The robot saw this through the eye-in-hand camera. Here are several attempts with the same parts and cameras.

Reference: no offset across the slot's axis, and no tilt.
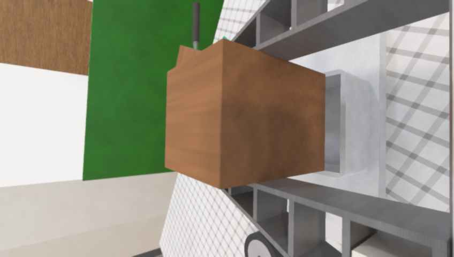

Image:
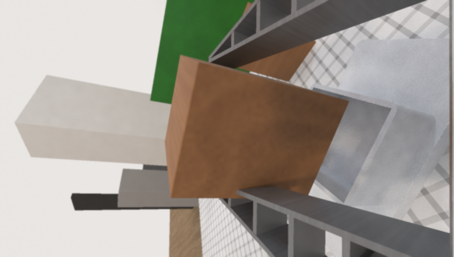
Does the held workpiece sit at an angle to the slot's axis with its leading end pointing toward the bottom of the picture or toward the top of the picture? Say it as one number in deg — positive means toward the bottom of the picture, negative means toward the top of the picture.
0

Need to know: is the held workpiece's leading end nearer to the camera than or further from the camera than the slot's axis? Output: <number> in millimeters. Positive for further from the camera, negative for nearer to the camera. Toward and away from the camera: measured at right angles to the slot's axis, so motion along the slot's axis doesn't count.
-1.9

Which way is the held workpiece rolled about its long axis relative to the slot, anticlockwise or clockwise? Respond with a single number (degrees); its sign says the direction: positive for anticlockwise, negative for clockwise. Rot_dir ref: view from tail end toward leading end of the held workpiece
0

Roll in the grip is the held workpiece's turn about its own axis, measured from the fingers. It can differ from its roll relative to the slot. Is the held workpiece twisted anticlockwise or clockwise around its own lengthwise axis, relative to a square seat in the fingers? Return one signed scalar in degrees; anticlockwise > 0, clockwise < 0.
-22

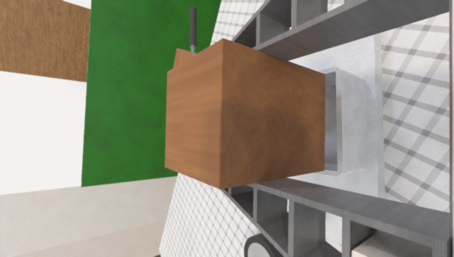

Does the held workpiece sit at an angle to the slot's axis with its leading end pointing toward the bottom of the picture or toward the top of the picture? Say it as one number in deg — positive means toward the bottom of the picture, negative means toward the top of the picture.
0

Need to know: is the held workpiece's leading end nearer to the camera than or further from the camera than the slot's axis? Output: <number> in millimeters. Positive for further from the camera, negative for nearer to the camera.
-0.8

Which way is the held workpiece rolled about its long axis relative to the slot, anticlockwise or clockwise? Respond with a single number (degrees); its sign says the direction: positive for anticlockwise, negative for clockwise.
-2

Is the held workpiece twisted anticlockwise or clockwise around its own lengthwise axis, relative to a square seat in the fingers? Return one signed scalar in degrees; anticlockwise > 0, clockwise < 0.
0

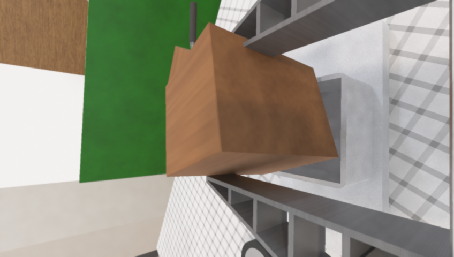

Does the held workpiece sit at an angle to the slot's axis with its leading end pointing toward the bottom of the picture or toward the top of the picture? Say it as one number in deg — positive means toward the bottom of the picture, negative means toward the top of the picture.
+4

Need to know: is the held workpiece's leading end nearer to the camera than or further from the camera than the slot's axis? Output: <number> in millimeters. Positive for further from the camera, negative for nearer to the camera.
+1.8

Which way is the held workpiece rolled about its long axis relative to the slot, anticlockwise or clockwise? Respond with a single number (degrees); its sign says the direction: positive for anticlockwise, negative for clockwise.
+19

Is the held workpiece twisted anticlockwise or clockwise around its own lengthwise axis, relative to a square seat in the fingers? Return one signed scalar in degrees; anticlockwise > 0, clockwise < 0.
+19

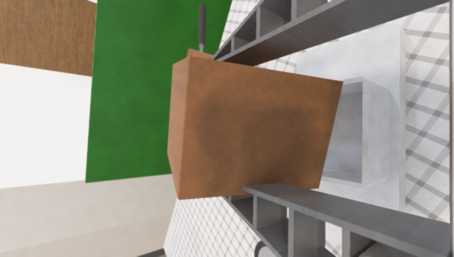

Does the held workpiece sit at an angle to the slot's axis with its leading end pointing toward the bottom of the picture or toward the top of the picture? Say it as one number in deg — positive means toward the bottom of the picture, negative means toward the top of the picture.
0

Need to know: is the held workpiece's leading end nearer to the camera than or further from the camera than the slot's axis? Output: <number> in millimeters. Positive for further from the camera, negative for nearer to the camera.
-2.1

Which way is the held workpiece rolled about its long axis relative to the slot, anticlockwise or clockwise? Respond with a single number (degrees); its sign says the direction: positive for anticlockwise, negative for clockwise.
-14

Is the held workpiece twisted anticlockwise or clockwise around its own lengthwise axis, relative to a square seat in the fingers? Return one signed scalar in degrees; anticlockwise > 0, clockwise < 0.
-14

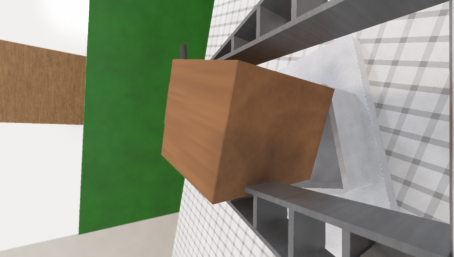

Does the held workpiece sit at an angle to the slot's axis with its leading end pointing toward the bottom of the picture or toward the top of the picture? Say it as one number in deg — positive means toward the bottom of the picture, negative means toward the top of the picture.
-1

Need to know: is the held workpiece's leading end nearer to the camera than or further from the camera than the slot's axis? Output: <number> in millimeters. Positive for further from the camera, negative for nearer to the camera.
+1.4

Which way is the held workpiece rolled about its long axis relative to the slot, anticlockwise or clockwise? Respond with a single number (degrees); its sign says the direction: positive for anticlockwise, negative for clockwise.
-26

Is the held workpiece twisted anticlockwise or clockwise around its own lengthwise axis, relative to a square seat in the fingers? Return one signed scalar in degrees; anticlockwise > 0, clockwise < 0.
-15

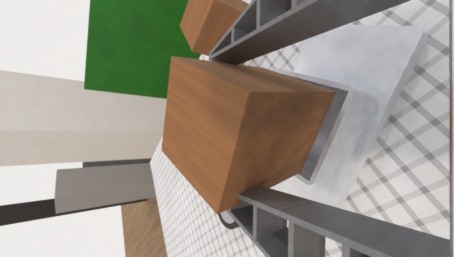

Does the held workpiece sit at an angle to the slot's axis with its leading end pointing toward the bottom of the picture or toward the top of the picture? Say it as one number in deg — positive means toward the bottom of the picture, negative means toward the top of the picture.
-8

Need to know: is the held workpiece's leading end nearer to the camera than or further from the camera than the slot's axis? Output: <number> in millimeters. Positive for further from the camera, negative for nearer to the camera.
+2.0

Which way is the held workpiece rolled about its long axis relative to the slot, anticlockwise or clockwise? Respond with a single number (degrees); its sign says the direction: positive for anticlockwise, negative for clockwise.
-3

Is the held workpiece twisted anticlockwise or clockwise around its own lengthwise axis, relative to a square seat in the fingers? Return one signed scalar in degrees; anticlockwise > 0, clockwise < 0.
-26
